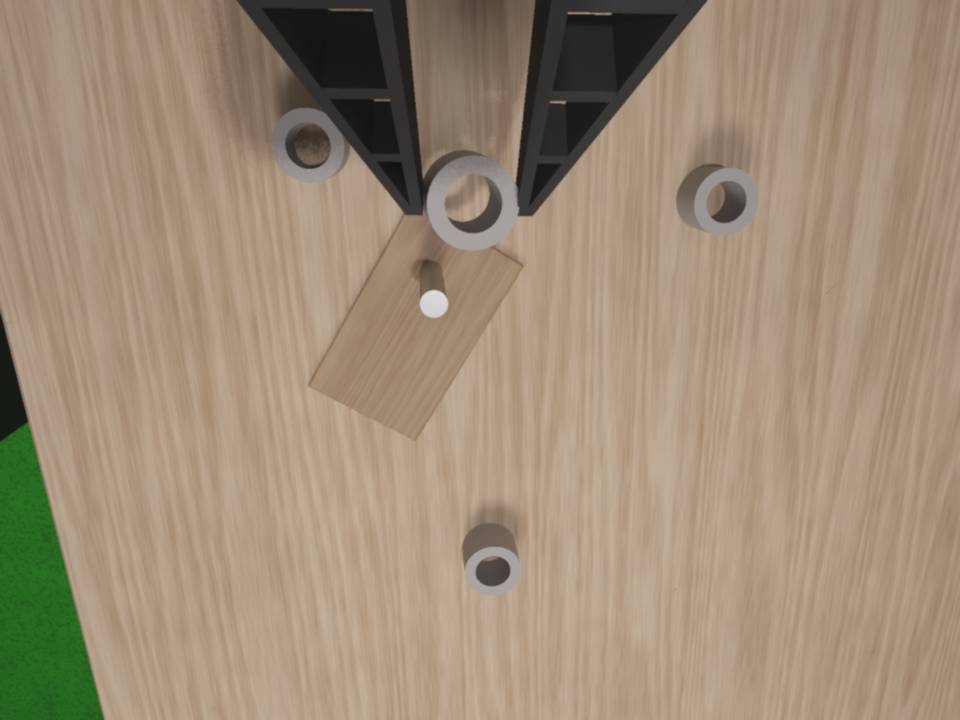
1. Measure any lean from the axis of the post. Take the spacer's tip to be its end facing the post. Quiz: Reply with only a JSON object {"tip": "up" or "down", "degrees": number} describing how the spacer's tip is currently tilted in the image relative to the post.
{"tip": "up", "degrees": 4}

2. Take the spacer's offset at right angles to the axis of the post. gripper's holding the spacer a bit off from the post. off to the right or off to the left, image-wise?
to the right

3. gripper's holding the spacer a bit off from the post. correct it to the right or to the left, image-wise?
to the left

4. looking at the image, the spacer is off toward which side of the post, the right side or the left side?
the right side

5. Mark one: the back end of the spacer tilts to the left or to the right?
right

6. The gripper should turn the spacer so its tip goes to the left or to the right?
So the tip goes to the right.

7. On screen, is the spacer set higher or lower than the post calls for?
higher

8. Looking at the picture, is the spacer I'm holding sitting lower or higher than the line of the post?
higher
